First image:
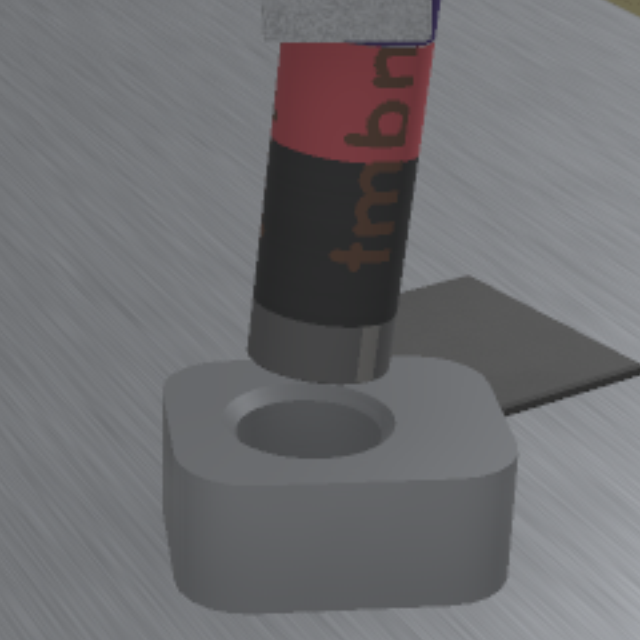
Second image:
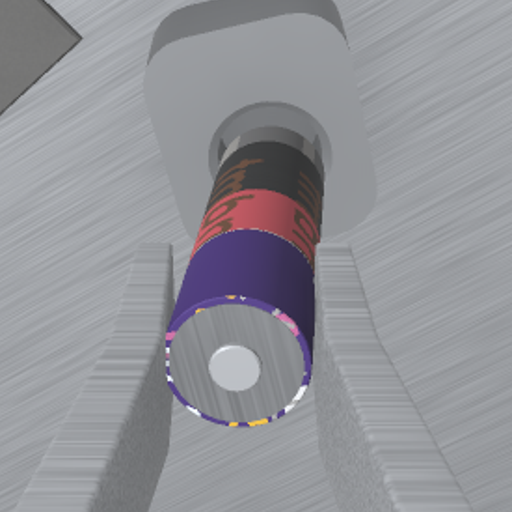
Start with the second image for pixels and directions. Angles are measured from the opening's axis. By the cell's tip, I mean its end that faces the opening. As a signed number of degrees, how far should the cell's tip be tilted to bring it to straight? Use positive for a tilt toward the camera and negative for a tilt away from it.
+4.8°
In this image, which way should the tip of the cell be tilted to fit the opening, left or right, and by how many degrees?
Left, 5.2 degrees
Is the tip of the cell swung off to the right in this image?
Yes.
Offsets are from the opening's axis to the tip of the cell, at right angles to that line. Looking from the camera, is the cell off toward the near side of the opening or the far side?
Near side
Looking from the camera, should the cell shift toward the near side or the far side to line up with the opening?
Far side
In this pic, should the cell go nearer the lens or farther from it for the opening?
Farther
